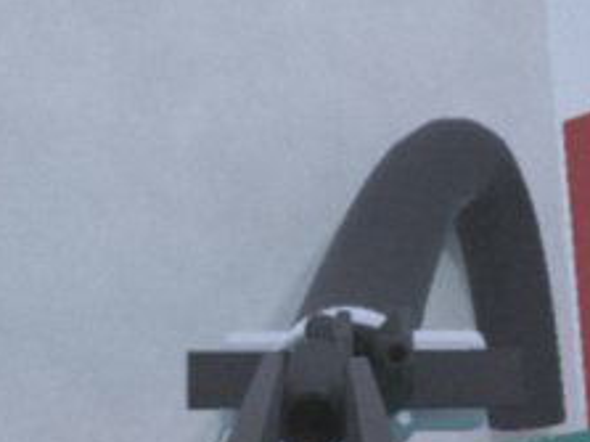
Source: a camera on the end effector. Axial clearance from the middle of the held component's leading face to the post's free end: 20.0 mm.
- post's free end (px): [396, 354]
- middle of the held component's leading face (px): [315, 364]
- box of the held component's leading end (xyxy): [288, 338, 342, 389]
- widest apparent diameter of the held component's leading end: 53 px
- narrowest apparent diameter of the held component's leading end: 52 px
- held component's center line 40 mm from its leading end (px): [312, 419]
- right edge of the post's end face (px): [409, 354]
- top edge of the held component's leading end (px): [315, 338]
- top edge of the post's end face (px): [396, 340]
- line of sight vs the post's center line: 18°
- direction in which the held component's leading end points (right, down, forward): [0.11, -0.22, 0.97]
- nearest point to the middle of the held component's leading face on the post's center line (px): [425, 363]
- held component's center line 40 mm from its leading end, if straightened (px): [368, 391]
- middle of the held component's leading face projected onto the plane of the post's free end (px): [296, 354]
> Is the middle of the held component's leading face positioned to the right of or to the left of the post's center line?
left
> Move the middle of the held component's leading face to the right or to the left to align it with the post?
right
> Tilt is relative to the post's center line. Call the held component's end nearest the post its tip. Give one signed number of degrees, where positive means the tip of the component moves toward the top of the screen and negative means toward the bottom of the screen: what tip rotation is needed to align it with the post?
-6
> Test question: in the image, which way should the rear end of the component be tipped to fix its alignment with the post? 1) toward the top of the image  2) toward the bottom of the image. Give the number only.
1
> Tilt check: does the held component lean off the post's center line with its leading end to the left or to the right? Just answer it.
right
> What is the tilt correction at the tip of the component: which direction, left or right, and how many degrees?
Left, 12°
